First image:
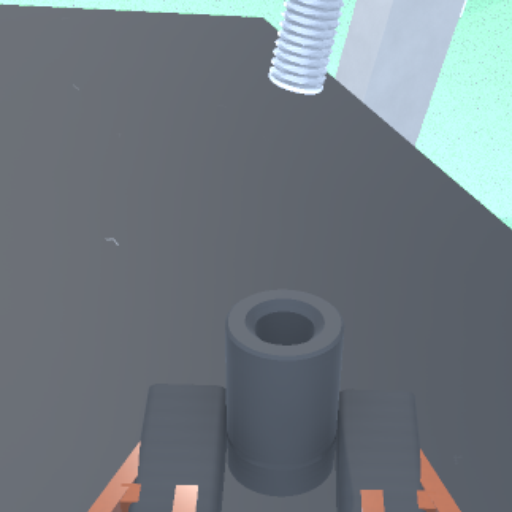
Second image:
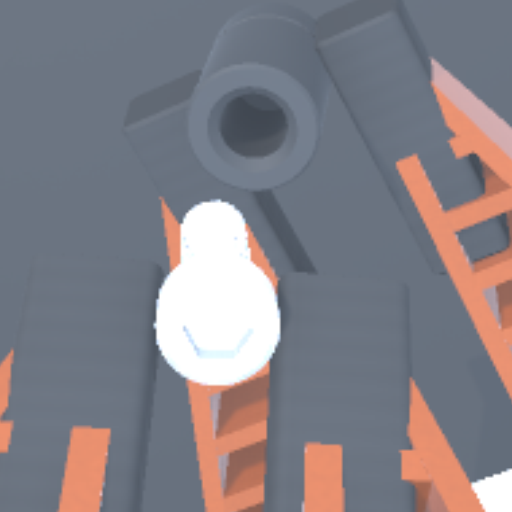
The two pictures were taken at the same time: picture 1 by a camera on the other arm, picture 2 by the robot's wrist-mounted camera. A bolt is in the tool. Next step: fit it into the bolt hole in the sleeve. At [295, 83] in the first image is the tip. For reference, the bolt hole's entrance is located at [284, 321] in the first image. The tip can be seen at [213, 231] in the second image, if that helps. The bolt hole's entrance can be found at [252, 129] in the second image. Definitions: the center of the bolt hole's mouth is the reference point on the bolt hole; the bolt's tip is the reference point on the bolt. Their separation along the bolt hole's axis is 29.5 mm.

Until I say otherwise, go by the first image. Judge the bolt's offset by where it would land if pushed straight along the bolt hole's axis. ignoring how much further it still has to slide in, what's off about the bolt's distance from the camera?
it's too far

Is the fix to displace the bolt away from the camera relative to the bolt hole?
No

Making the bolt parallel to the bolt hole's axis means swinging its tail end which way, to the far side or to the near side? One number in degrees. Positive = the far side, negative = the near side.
-5

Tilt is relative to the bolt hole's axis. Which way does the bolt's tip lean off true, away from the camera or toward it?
Toward

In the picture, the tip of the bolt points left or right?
left

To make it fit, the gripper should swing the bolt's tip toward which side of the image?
Right

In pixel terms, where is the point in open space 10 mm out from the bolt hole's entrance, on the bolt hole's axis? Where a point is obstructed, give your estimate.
[287, 250]

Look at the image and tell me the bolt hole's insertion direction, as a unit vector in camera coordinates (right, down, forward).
[-0.06, 0.77, 0.63]

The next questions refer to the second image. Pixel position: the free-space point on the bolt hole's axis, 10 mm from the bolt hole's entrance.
[241, 164]

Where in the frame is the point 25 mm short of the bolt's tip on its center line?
[217, 317]

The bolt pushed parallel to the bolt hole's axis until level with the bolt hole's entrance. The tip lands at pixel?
[249, 118]

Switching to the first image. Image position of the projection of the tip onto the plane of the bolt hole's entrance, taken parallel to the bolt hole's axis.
[287, 315]

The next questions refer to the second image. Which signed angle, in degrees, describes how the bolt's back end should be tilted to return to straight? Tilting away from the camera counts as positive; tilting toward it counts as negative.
+11°

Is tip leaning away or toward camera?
away
